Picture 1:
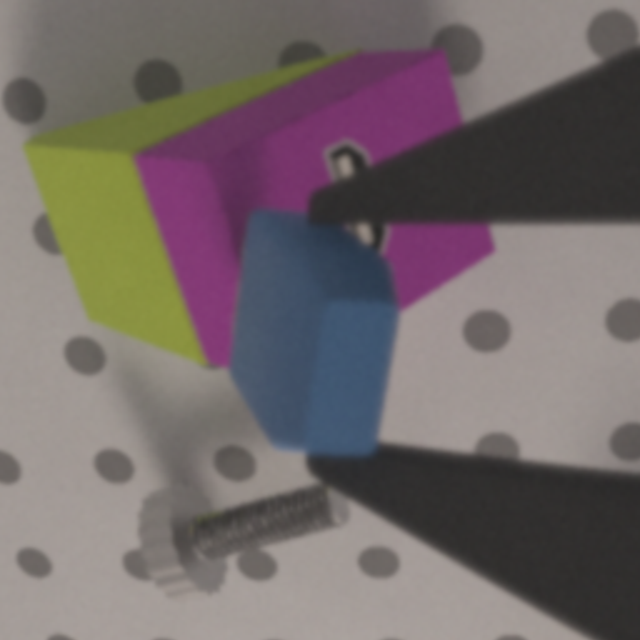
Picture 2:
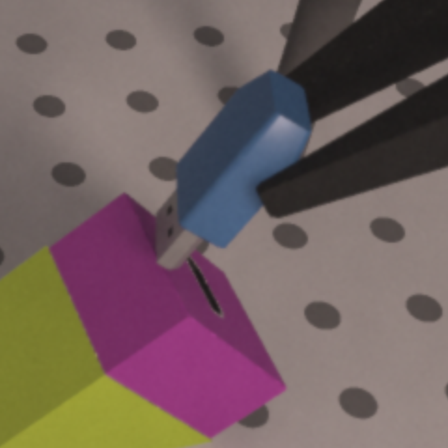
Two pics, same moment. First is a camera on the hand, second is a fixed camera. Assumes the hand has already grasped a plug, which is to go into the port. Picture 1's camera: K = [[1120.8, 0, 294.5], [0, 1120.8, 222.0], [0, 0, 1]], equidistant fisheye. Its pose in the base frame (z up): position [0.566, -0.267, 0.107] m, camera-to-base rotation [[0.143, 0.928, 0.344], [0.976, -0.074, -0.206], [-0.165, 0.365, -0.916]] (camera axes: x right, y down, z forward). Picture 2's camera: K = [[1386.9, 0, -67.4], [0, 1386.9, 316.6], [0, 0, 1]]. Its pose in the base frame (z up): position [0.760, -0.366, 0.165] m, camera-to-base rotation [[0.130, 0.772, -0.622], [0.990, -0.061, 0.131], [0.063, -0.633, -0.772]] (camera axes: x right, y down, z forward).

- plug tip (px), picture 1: (259, 273)
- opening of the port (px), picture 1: (360, 201)
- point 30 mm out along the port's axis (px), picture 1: (549, 225)
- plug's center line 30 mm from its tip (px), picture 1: (342, 369)
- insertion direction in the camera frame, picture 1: [-0.58, -0.09, 0.81]
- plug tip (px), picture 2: (166, 244)
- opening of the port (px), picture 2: (203, 283)
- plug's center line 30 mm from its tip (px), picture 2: (279, 111)
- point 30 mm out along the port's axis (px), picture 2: (349, 182)
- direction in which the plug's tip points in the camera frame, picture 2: [-0.48, 0.65, 0.59]
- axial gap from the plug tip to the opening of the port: 1.8 mm
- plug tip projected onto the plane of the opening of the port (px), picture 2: (157, 251)
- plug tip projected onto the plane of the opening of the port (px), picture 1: (249, 271)
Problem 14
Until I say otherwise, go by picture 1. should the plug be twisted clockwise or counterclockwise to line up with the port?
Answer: counterclockwise
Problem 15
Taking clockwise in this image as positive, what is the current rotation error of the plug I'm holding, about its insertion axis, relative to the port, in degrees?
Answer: +26°
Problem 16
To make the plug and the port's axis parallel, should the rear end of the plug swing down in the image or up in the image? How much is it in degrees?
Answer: up, 11 deg
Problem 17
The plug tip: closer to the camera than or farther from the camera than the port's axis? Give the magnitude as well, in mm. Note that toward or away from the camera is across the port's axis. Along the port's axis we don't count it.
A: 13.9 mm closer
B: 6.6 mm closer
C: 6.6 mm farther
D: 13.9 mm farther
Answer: A
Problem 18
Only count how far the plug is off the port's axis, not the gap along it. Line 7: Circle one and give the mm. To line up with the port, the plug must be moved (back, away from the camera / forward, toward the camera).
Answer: Back, away from the camera, 13.9 mm
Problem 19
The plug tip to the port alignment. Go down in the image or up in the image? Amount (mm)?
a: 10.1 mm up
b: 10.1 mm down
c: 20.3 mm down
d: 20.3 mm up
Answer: a
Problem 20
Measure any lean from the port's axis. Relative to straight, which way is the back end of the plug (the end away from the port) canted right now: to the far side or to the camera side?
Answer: Camera side
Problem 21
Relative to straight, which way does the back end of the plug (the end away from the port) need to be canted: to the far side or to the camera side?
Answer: Far side
